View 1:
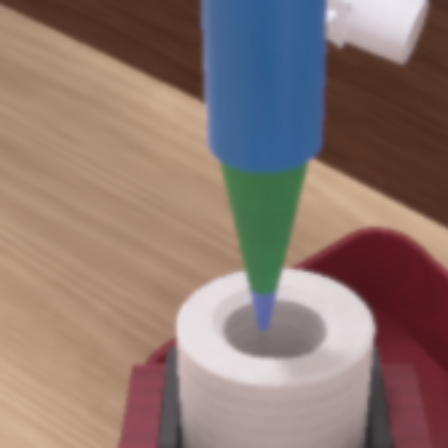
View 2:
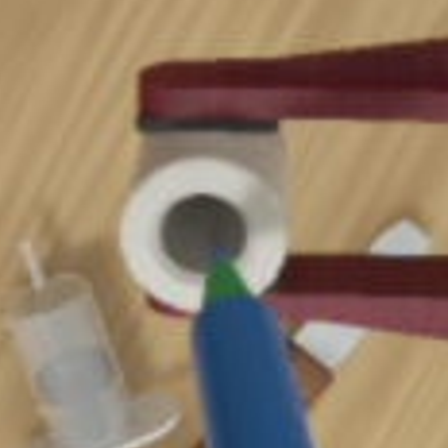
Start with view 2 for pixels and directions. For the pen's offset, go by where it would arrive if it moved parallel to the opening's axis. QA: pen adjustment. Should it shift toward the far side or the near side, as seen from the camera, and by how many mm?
Near side, 1.0 mm
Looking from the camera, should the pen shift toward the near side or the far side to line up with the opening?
Near side
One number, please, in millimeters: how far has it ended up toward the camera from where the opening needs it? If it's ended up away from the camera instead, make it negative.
-1.0 mm
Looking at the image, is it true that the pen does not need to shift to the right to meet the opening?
Yes
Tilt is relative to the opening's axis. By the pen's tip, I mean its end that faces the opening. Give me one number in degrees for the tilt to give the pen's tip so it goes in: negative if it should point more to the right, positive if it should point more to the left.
-7°
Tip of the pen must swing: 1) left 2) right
2
